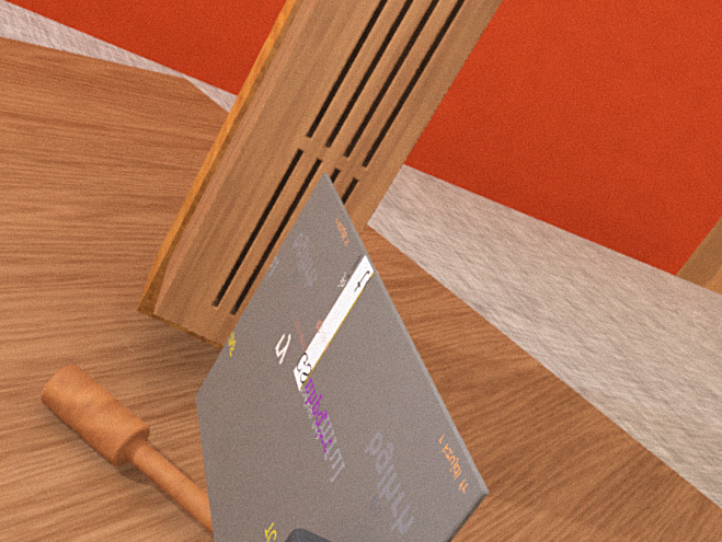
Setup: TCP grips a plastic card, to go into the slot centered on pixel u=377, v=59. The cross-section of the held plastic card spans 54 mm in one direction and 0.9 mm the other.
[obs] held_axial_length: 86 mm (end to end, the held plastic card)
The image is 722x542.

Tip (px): (257, 291)
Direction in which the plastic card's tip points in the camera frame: [-0.21, -0.53, 0.82]
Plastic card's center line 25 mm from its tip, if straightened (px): (253, 353)
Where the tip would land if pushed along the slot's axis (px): (266, 158)

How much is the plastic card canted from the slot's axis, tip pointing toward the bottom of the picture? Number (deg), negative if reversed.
-5

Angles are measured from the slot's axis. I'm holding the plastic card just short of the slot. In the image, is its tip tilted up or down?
Up

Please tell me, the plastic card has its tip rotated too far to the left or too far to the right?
Too far to the left.

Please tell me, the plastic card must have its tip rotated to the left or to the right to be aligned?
To the right.

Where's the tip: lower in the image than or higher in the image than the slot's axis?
Lower

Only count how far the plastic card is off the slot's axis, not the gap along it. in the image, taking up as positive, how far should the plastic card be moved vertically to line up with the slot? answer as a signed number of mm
+26.7 mm
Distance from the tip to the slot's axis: 40.5 mm
